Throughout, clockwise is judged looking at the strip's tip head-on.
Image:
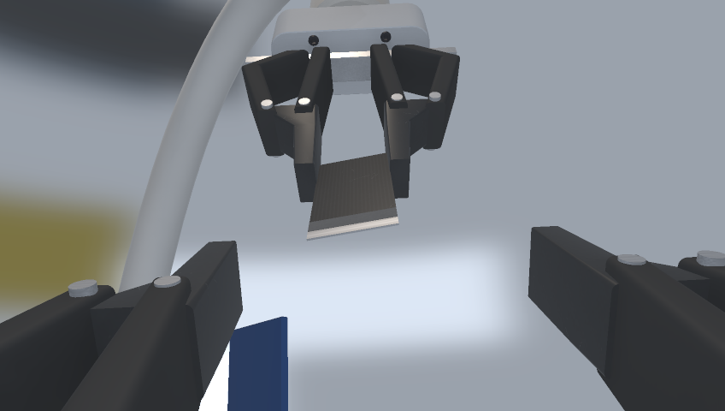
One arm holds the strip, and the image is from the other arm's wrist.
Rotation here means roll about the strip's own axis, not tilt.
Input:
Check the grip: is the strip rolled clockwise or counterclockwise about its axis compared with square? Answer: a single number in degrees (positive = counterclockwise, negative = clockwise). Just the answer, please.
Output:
9
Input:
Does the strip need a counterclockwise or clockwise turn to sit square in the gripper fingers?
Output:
Clockwise
